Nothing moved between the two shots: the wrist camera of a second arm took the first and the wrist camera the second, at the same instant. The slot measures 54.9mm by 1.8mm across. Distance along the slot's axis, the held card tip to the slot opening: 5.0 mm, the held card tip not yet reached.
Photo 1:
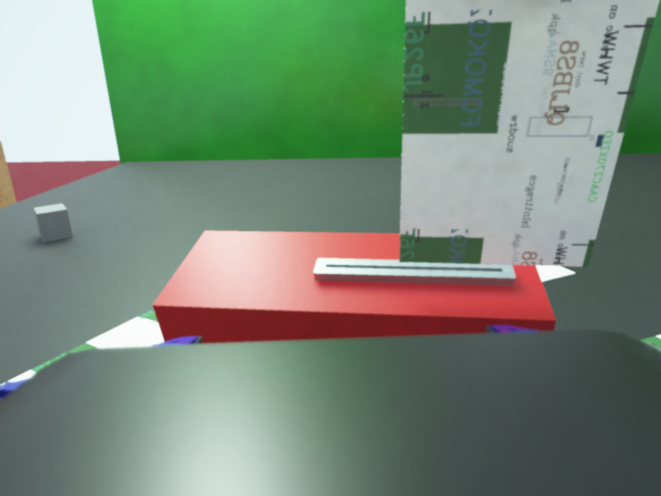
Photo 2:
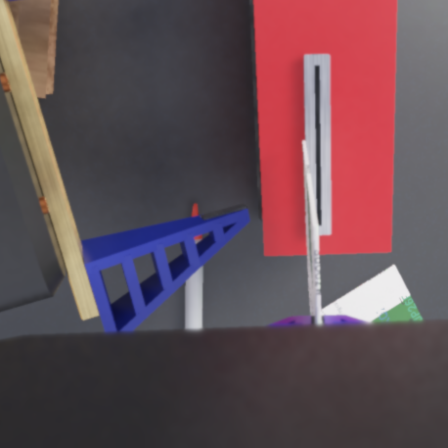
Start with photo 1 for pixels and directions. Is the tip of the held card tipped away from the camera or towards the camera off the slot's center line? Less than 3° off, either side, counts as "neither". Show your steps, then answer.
If it were straight, the held card would be seen about 57° from end-on
It's seen about 57° from end-on
Its back end leans 57 - 57 = 0°
So: neither
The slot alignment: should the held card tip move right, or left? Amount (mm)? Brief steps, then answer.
Tip at [491, 264], slot at [411, 267]
Gap along the axis ≈ 5.0 mm
Pushed straight in, it lands at [489, 277]
Its miss has a component of 78.2 px right
Scale that way ≈ 3.34 px/mm
Offset = 78.2 / 3.34 = 23.4 mm
So: left, 23.4 mm
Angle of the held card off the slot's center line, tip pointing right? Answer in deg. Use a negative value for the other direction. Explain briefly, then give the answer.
Tip at [491, 264]
50 mm back along its center line: [515, 93]
If it were straight, that would be at [512, 92]
The difference has a component of 3.6 px right
At about 4.33 px/mm, that's 3.6 / 4.33 = 0.8 mm
Its back end leans asin(0.8 / 50) = 1° that way, so its tip points left
So: -1
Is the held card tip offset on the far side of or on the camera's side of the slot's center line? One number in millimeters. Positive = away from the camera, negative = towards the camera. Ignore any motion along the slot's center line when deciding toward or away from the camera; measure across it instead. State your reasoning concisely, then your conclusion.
Tip at [491, 264], slot at [411, 267]
Gap along the axis ≈ 5.0 mm
Pushed straight in, it lands at [489, 277]
Its miss has a component of 3.9 px towards the camera
Scale that way ≈ 1.83 px/mm
Offset = 3.9 / 1.83 = 2.1 mm
So: -2.1
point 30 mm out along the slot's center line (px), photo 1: [413, 179]
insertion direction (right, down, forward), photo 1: [0.06, 0.85, 0.52]
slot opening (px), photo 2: [318, 148]
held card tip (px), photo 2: [307, 218]
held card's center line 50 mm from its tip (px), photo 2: [312, 278]
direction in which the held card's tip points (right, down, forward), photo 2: [-0.03, -0.30, 0.95]
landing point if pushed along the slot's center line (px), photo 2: [306, 214]
